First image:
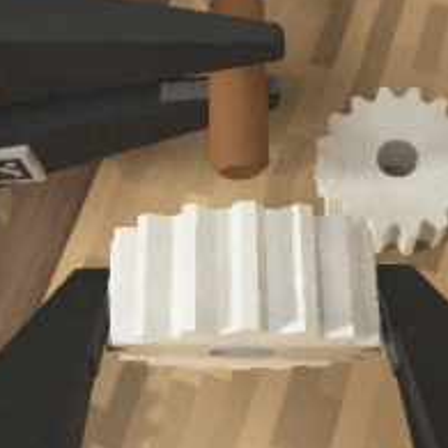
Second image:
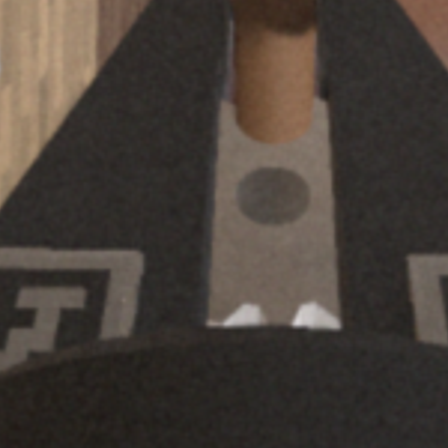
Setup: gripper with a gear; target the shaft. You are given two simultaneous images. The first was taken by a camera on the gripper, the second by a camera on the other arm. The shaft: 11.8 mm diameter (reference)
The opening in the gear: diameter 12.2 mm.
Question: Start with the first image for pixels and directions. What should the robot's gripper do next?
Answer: It's lined up and straight, so slide it straight on.
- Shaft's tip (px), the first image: x=239, y=172
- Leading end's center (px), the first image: x=241, y=244
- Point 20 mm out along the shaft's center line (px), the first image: x=241, y=272
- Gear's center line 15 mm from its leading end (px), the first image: x=242, y=323
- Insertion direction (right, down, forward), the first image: [0.01, -0.92, 0.39]
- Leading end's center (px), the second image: x=272, y=195
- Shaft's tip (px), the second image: x=273, y=125
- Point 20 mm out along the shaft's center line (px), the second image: x=273, y=219
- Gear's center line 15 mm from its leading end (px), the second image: x=272, y=260
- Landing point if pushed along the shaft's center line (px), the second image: x=272, y=126
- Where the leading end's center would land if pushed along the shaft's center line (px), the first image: x=239, y=173
